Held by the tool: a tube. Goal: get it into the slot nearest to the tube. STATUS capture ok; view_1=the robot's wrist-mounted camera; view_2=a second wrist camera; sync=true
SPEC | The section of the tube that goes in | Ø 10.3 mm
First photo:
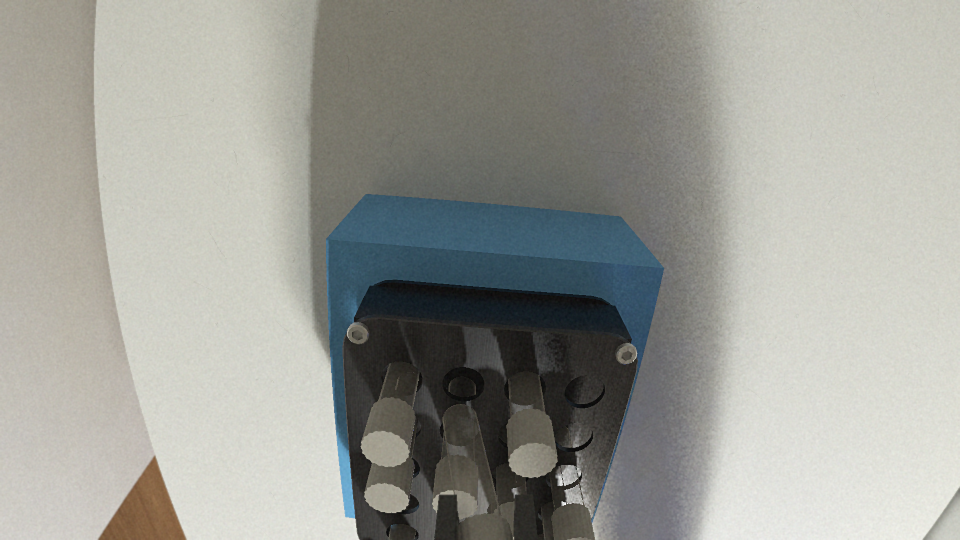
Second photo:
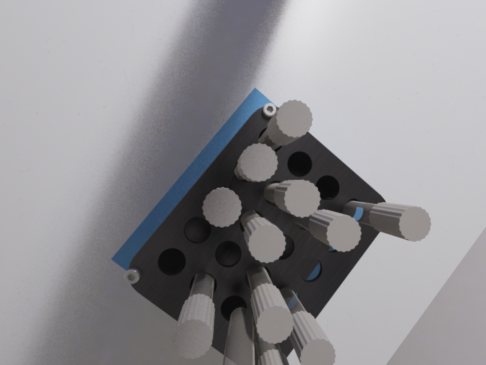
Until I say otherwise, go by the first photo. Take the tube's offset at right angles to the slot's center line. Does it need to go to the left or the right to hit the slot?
right
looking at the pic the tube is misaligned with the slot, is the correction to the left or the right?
to the right
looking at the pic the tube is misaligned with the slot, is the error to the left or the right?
to the left
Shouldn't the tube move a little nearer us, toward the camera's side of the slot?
Yes
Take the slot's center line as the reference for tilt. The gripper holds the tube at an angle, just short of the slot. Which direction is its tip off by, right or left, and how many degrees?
Left, 8.9 degrees
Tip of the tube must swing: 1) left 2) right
2
